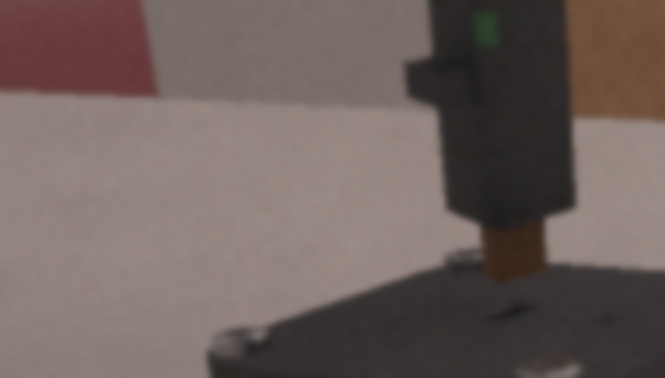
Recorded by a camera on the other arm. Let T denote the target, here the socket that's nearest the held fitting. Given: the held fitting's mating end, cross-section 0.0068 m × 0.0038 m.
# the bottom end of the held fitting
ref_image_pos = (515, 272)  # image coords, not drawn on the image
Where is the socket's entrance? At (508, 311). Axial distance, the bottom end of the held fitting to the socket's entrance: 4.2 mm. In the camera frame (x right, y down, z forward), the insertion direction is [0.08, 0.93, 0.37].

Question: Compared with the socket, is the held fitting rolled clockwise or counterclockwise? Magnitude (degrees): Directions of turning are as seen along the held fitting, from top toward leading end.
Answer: Can't tell exactly from this view: probably between 34.0 degrees clockwise and 6.0 degrees clockwise. A closer look or another angle would help.
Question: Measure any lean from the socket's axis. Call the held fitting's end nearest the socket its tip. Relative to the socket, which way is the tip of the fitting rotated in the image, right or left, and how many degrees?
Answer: Left, 2.2 degrees
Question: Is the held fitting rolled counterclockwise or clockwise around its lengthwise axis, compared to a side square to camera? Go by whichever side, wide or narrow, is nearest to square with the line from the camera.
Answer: Counterclockwise
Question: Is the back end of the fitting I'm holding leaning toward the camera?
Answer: Yes.
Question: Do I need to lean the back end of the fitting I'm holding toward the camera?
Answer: No.
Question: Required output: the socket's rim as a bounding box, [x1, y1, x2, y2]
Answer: [476, 303, 541, 320]
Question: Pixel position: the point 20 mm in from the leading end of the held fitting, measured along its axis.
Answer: (503, 101)
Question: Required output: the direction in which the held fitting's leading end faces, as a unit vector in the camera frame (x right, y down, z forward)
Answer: [0.02, 0.86, 0.51]
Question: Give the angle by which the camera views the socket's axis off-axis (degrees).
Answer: 76.5 degrees
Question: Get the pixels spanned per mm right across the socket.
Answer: 8.7
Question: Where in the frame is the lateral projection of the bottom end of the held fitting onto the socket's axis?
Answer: (504, 276)
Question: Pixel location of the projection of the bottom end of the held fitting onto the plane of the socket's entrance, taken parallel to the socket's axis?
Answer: (519, 307)
